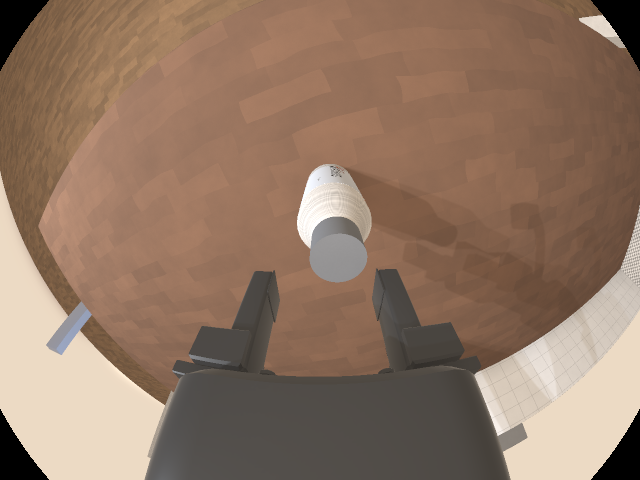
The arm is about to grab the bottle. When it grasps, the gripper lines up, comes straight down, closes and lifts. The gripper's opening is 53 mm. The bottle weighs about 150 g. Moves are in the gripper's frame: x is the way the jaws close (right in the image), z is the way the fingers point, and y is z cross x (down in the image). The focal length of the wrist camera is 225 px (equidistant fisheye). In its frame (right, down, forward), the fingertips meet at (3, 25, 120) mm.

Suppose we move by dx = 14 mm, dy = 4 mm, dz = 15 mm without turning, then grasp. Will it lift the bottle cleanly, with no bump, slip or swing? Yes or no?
No

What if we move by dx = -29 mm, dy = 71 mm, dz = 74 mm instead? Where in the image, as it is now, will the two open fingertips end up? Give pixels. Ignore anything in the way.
(270, 293) and (323, 293)

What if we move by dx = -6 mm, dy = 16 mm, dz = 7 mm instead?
(273, 298) and (359, 297)

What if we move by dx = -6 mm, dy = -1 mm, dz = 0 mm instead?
(266, 284) and (363, 283)

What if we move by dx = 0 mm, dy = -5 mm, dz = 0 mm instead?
(276, 279) and (374, 277)
